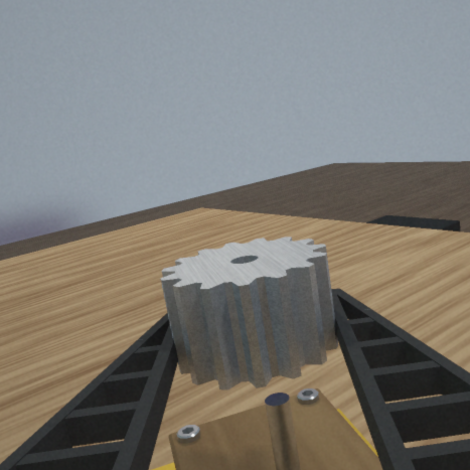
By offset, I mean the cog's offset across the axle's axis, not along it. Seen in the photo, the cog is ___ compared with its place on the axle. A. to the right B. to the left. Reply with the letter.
B
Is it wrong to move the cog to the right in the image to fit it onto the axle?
No
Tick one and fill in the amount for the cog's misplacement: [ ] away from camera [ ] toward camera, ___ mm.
Away from camera, 2.8 mm
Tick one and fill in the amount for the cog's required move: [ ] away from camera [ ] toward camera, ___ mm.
Toward camera, 2.8 mm
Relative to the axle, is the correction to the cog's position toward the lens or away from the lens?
Toward the lens
